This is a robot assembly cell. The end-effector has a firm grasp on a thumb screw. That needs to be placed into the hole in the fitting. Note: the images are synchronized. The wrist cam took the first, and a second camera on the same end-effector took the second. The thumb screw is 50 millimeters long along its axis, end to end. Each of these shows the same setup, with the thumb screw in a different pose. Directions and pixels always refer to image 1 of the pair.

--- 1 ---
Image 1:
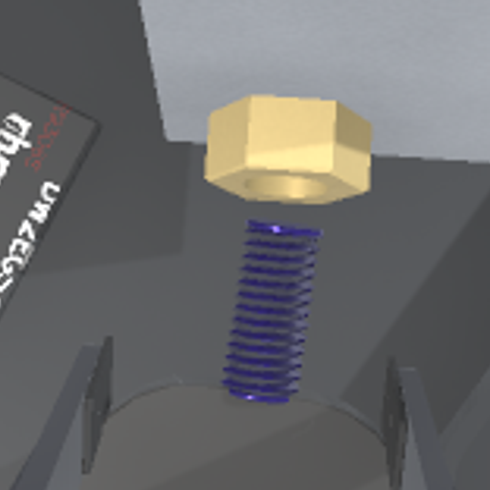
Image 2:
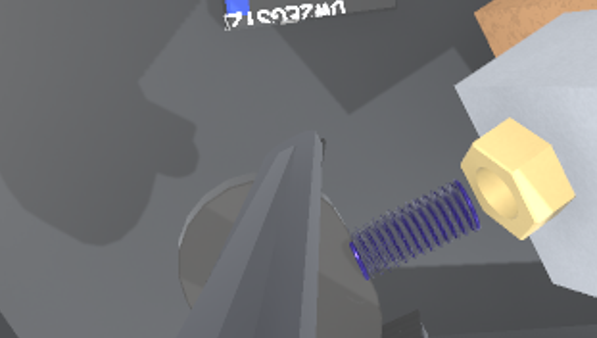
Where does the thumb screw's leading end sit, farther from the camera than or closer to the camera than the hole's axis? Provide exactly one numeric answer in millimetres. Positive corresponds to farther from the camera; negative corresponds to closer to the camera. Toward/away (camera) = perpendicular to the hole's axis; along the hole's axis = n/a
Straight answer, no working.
3.9
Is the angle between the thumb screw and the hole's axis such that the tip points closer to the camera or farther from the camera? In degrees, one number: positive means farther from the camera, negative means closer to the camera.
-16
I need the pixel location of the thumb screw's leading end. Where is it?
(284, 224)

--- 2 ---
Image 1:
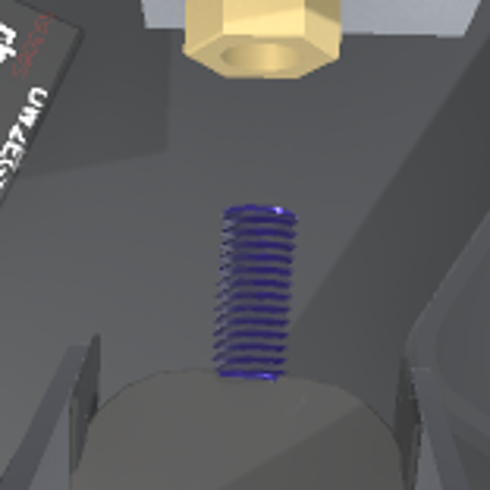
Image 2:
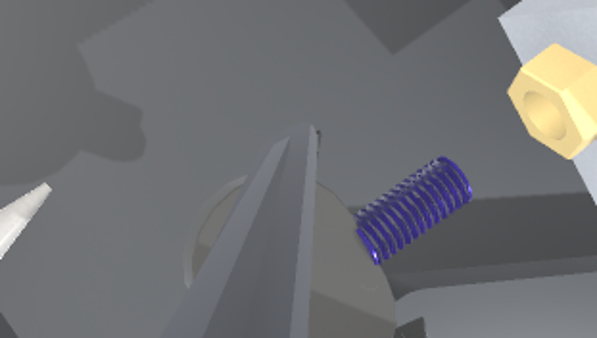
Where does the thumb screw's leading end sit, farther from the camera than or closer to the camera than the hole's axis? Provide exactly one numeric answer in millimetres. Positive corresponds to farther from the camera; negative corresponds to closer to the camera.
3.2
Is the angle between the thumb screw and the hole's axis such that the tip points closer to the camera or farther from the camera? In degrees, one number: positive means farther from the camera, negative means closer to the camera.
0
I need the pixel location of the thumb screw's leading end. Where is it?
(260, 213)

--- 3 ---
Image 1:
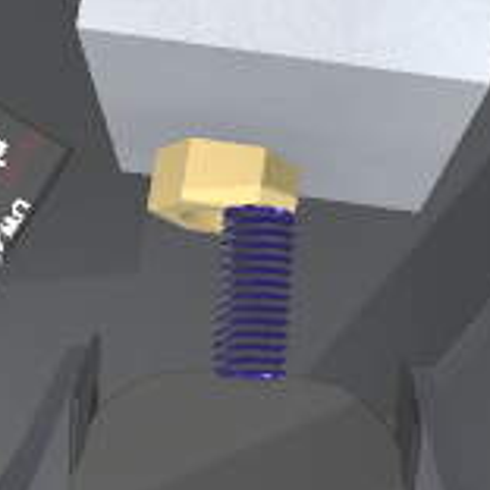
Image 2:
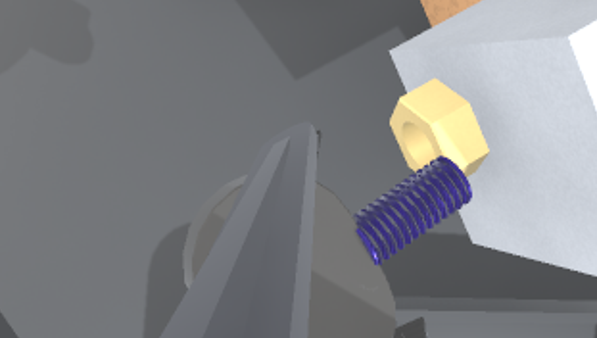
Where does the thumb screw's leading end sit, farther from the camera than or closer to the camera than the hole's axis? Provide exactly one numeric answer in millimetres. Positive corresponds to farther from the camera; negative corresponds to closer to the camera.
-10.0
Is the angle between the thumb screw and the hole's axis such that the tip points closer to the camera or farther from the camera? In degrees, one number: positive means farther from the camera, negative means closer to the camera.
-1
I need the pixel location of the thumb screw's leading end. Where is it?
(260, 213)

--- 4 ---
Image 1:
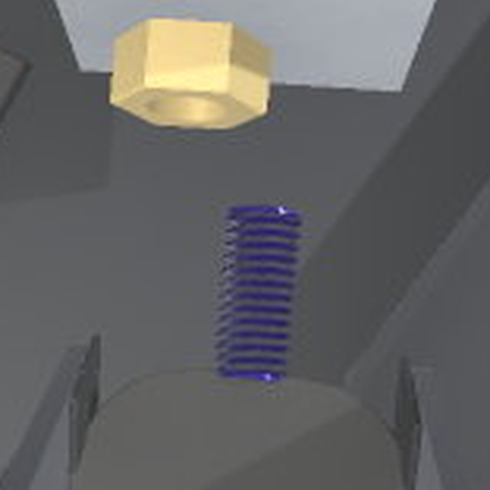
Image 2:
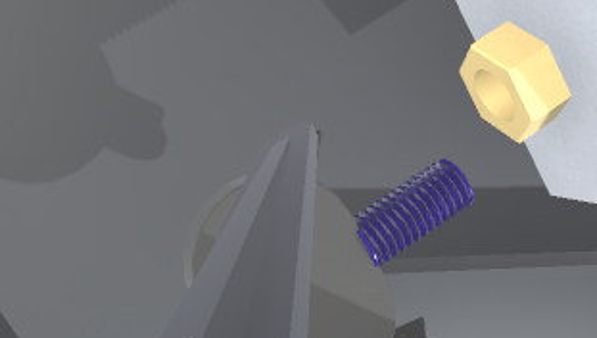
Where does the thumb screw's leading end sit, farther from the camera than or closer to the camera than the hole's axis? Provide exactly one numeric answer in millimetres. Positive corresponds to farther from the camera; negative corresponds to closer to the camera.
4.0
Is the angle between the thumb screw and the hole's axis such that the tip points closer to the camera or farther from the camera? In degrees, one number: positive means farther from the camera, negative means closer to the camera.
0
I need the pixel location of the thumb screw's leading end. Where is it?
(264, 213)

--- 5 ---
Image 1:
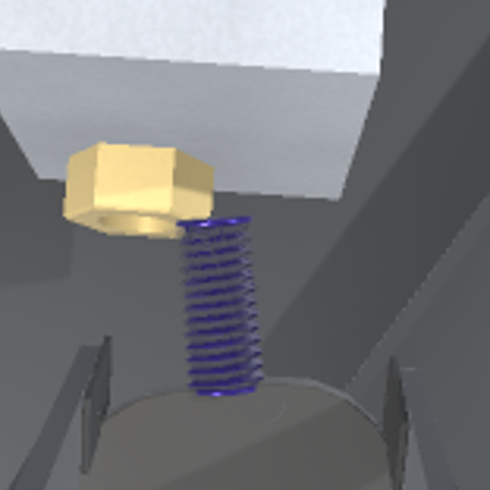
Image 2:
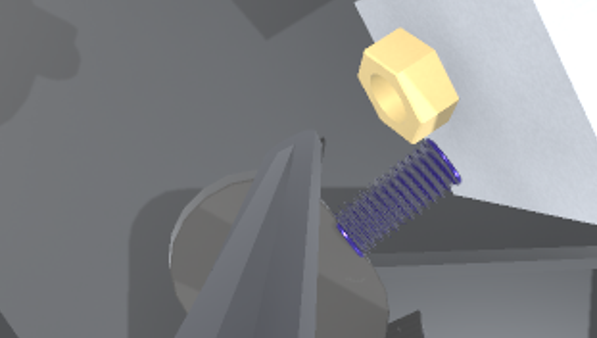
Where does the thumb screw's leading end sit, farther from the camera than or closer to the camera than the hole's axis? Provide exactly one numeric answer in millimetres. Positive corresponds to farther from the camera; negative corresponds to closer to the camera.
-14.6
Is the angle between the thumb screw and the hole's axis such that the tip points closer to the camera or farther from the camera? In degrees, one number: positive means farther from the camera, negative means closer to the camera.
-14
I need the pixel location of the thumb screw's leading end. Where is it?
(214, 218)

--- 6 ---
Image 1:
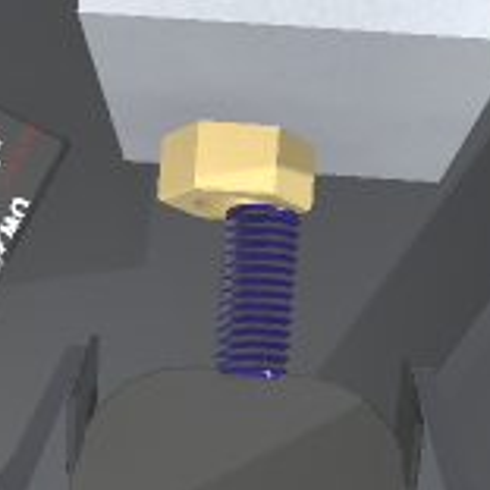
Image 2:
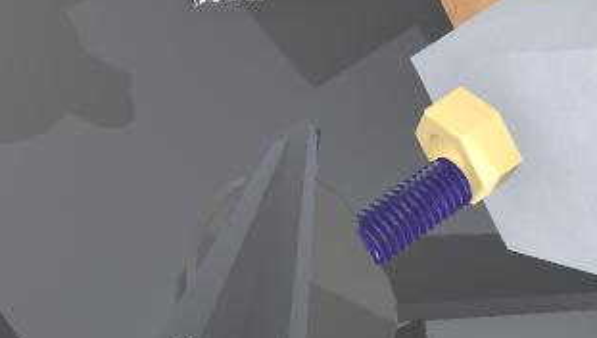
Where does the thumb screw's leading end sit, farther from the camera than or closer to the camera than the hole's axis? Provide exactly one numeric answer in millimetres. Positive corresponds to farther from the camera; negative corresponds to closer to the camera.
-0.1
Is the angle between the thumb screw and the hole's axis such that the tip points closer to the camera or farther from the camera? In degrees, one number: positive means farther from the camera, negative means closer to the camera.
2
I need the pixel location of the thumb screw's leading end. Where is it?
(263, 213)
